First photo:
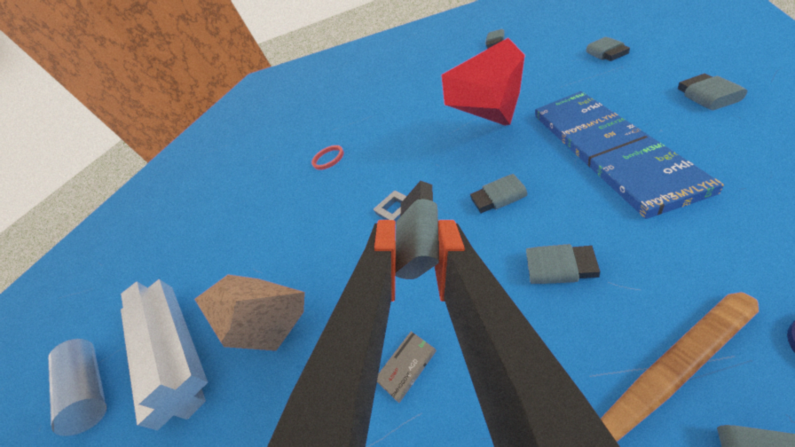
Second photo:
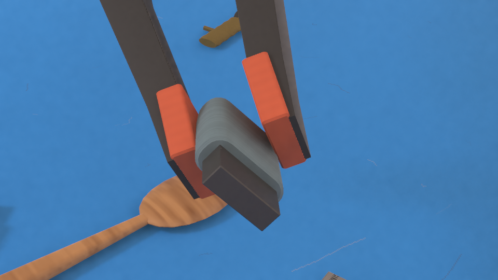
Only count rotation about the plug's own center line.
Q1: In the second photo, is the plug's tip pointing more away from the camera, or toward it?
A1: toward
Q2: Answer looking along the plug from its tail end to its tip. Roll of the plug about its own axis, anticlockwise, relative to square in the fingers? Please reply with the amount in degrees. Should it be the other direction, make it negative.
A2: -26
